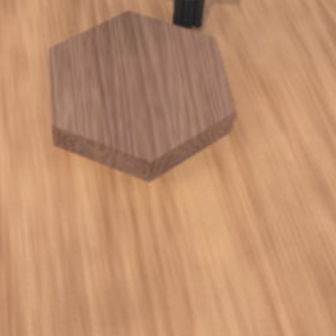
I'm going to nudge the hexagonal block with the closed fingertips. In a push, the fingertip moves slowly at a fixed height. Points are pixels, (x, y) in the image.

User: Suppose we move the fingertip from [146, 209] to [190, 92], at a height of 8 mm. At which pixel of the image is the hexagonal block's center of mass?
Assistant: [138, 89]

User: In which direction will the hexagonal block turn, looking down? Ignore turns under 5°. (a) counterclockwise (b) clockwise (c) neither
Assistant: a
